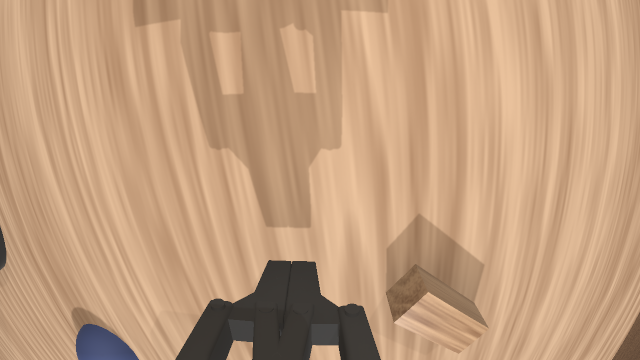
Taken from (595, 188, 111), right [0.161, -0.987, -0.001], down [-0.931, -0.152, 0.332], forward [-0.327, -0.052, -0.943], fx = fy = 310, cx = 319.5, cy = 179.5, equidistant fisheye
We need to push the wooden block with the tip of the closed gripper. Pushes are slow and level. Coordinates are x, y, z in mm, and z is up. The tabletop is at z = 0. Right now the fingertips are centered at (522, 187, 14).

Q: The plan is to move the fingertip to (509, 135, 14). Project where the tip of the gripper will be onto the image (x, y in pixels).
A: (408, 308)

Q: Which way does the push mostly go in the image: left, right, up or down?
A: right

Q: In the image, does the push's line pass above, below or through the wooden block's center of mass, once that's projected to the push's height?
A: Through it

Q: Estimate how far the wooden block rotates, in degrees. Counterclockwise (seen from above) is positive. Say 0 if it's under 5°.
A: 0

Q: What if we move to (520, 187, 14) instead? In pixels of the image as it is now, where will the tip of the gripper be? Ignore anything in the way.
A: (291, 275)

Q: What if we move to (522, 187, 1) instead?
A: (294, 253)

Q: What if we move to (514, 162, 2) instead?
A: (347, 277)
